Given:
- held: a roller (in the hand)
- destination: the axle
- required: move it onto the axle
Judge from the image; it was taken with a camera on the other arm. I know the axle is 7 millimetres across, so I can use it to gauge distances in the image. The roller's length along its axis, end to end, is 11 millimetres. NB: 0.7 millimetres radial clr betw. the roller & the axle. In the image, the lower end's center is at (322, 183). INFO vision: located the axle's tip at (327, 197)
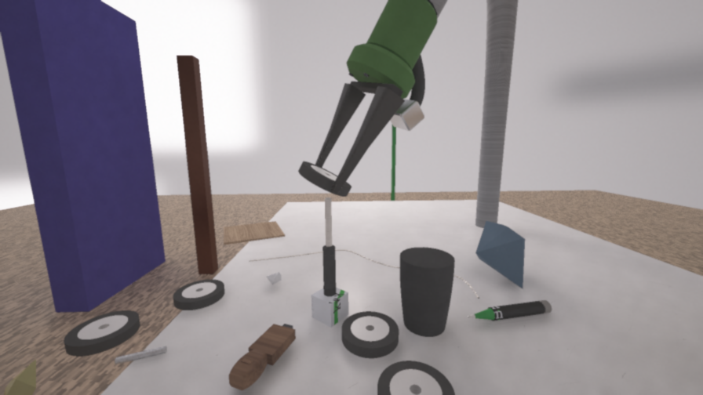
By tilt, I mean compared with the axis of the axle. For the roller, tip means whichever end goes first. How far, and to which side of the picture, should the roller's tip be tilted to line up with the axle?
28.4° to the right
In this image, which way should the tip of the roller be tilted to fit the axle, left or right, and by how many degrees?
Right, 28.4 degrees
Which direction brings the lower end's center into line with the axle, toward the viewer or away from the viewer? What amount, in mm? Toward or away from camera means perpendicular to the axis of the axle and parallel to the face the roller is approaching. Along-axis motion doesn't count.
Can't tell exactly from this view: somewhere between 8 mm toward and 15 mm away. I'd look again from closer, or from another side.
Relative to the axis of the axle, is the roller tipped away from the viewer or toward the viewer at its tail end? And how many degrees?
toward, 3.3°
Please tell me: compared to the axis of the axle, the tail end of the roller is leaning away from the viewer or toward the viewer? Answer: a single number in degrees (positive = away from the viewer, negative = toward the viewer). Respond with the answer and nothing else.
-3.3
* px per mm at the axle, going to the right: 1.0
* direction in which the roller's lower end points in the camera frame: [-0.47, 0.87, 0.15]
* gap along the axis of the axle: 15 mm
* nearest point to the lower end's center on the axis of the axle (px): (327, 183)
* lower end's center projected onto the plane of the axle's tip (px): (323, 197)
